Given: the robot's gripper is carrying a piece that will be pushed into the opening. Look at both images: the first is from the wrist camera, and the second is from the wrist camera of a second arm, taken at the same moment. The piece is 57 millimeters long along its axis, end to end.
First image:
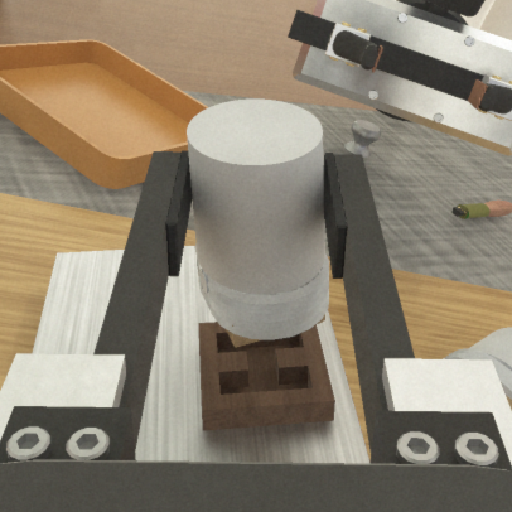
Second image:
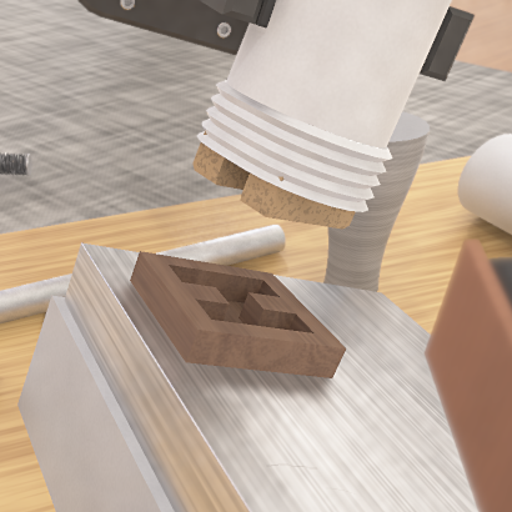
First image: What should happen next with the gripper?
Tilt the piece's tail end 2 deg right, pivoting on its tip. Turn it 15 deg clockwise, as seen from its tail end. Move the piece 0.4 cm to the far side. Then guide it straight in.
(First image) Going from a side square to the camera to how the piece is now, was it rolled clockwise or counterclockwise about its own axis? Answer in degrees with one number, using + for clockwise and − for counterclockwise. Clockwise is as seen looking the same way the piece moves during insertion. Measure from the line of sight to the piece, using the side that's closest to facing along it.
-19
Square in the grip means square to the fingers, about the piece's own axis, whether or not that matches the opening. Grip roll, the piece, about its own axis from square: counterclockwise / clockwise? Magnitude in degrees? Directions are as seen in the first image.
counterclockwise, 21 deg
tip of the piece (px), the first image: (263, 307)
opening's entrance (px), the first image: (262, 359)
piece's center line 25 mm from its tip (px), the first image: (259, 235)
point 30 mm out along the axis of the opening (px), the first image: (262, 280)
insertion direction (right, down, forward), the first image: [0.00, 0.87, 0.49]
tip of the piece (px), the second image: (268, 199)
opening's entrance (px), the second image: (239, 298)
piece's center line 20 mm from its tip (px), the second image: (304, 114)
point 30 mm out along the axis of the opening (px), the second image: (287, 177)
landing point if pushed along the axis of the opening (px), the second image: (233, 290)
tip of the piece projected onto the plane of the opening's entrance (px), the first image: (263, 367)
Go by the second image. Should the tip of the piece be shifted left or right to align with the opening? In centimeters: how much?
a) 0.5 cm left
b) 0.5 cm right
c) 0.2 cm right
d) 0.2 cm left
c
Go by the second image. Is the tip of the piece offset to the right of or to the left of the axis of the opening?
left
